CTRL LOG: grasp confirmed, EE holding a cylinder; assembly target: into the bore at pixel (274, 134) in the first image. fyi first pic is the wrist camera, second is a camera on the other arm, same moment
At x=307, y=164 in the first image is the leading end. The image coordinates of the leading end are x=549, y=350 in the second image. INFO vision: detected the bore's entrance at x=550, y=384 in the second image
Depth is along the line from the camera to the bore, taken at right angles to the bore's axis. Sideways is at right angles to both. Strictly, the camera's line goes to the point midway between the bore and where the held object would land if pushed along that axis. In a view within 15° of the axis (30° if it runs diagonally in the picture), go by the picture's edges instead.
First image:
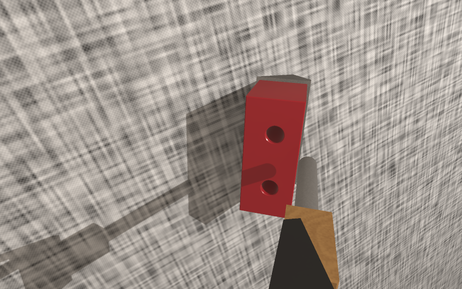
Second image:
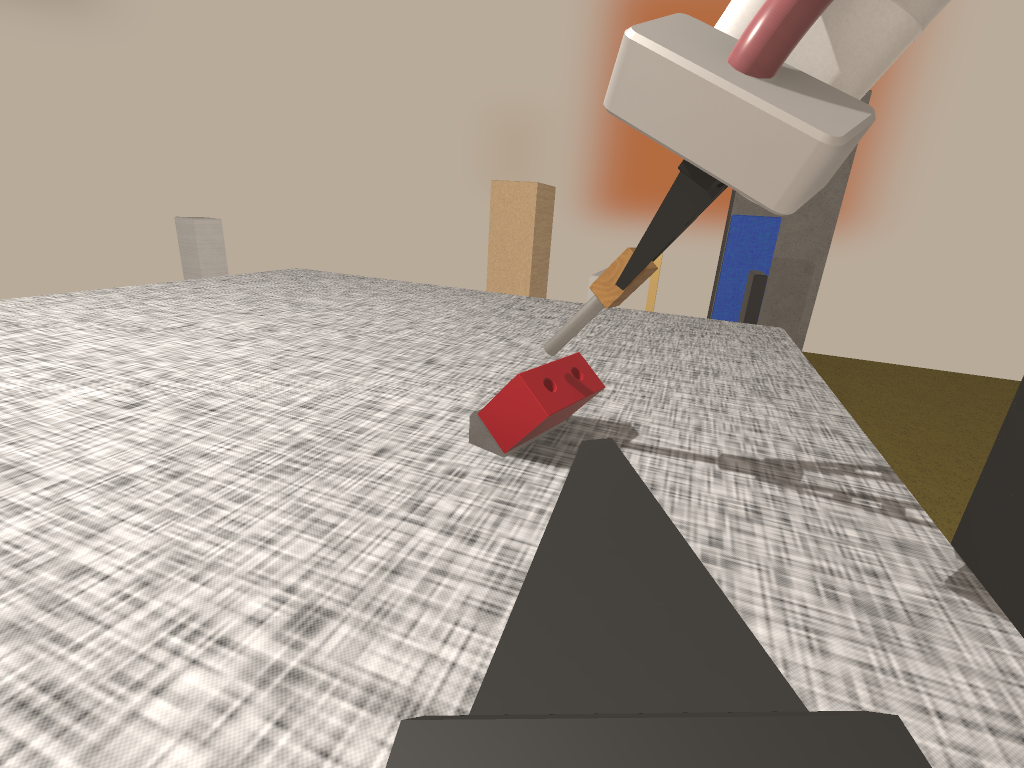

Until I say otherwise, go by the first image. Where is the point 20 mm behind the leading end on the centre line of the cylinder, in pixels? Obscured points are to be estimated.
x=306, y=185

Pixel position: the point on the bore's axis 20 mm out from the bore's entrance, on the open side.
x=269, y=150

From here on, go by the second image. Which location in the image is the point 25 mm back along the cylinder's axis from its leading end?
x=576, y=323

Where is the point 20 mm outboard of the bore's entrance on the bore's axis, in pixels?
x=571, y=365

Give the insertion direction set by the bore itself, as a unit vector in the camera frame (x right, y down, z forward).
[-0.56, 0.56, 0.61]

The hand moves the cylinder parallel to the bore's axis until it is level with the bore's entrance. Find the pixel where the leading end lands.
x=542, y=357

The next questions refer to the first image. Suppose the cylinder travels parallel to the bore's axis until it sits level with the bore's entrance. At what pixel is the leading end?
x=307, y=158

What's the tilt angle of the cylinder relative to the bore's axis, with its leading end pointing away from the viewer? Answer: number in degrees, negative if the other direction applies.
0

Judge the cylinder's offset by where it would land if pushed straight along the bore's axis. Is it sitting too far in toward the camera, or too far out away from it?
Too far out away from it

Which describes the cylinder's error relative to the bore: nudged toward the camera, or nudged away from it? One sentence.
It's nudged away from the camera.
